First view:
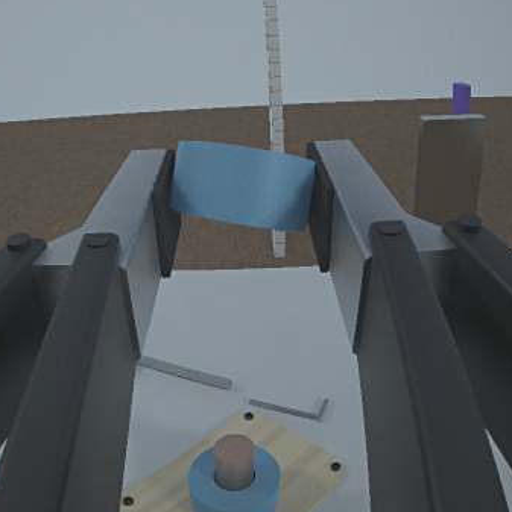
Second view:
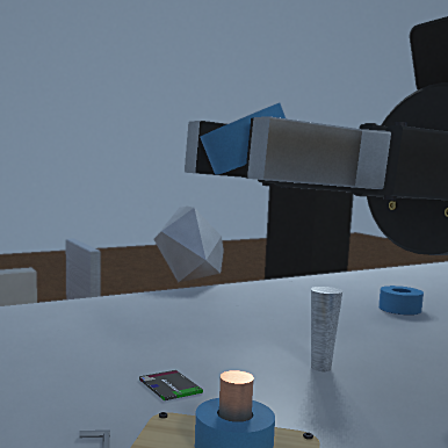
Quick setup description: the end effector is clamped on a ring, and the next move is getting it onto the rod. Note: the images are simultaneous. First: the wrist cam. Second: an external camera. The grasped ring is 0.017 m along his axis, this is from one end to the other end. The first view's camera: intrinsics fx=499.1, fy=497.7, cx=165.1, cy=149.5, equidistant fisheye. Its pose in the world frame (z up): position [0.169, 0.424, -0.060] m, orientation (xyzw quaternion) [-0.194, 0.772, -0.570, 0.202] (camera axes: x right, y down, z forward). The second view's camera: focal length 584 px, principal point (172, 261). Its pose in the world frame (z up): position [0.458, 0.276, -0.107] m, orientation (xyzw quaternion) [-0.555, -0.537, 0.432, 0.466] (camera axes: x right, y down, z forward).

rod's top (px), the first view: (234, 448)
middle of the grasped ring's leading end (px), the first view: (236, 219)
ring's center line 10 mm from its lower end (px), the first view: (243, 180)
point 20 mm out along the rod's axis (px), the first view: (233, 410)
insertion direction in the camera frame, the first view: [0.09, 0.96, 0.27]
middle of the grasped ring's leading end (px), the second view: (254, 158)
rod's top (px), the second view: (236, 376)
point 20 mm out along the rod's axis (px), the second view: (238, 332)
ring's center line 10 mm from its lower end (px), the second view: (245, 135)
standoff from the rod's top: 93 mm
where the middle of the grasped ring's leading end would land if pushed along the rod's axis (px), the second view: (244, 372)
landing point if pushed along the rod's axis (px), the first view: (241, 460)
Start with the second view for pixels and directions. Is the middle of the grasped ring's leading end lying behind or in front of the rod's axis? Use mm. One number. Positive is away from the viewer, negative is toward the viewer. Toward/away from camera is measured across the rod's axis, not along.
6
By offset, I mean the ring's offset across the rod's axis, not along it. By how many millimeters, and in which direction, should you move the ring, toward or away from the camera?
6 mm toward the camera
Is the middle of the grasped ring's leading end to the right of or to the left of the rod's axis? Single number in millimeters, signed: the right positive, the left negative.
3
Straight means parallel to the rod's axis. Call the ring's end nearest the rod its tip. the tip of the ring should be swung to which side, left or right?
left
